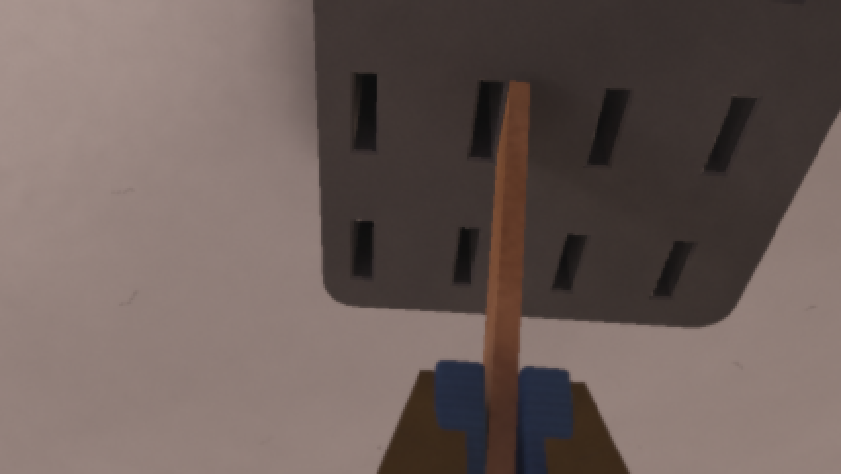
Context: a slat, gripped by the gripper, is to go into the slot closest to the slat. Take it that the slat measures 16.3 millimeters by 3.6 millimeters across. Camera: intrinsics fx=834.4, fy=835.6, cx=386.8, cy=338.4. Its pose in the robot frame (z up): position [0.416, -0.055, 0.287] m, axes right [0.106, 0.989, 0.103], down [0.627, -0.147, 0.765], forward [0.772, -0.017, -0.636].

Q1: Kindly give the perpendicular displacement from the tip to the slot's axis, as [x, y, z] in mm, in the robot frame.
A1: [2.6, -4.8, -0.7]
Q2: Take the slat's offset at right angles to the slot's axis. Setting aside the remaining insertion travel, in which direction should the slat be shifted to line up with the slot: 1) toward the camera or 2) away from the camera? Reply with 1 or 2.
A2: 2
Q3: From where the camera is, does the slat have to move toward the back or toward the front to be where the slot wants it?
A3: back
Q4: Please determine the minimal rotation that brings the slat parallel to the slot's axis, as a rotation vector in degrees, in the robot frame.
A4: [-5, -5, -1]
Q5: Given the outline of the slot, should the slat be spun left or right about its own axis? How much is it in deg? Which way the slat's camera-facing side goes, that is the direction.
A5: 0.0 degrees
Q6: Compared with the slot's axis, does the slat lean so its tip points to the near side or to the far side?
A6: near side
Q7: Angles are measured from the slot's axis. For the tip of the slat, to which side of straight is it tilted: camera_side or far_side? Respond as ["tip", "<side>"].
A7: ["tip", "camera_side"]
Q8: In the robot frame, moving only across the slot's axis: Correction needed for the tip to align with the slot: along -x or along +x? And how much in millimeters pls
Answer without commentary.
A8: 2.6 mm +x
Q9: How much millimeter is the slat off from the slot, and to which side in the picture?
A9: 4.9 mm to the right
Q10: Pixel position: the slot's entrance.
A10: [486, 122]
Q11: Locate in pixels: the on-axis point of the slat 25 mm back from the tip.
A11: [507, 218]
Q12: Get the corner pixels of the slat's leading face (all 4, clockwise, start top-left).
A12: [510, 80], [530, 82], [516, 152], [497, 150]
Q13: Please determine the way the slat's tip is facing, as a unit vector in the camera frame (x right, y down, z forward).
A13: [0.12, -0.82, 0.57]
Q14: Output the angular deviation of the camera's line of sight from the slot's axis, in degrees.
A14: 35.5
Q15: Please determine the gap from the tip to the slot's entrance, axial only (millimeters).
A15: 2.7
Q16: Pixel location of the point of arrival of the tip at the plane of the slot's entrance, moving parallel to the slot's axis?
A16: [512, 109]
